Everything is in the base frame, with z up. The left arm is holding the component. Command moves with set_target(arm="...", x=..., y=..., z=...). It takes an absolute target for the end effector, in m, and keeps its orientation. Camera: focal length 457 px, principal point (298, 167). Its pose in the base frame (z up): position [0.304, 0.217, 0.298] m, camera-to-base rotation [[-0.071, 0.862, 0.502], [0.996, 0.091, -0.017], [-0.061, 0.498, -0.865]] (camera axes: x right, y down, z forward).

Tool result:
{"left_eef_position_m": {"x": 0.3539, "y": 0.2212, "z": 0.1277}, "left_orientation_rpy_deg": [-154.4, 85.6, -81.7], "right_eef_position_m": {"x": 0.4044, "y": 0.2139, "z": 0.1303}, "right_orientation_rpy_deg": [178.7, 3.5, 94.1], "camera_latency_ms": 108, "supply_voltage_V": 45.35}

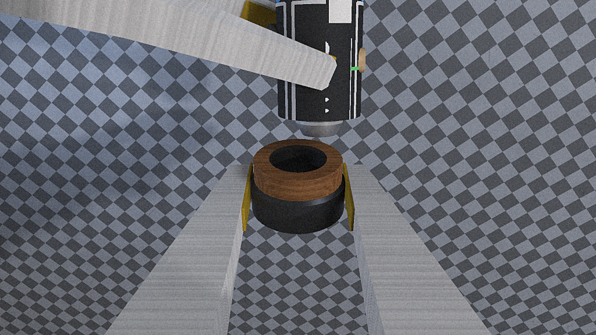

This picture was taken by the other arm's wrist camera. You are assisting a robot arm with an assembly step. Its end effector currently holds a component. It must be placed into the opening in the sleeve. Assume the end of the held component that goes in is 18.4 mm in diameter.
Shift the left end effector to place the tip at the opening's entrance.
set_target(arm="left", x=0.3631, y=0.2138, z=0.1322)
